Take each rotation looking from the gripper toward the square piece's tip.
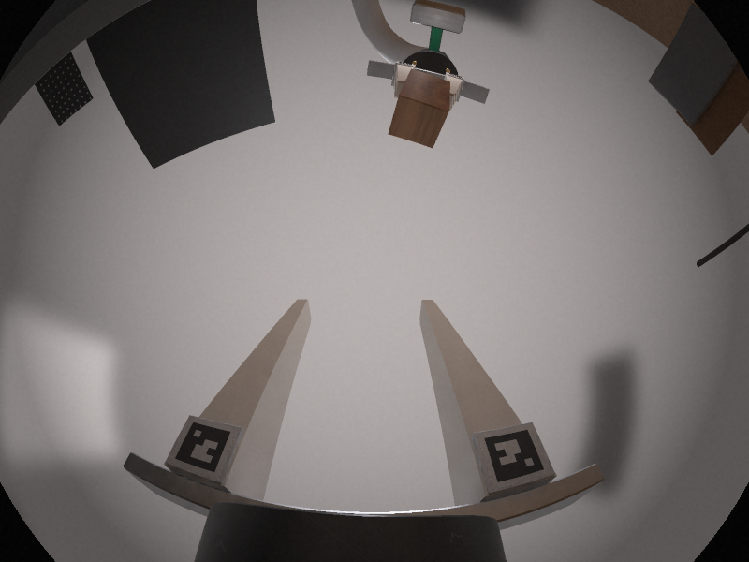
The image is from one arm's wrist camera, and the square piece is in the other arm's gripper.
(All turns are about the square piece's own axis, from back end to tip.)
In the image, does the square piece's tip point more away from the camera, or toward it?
toward
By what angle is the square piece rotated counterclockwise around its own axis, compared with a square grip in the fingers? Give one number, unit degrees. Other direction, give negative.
5.5
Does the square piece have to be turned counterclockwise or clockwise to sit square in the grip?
clockwise
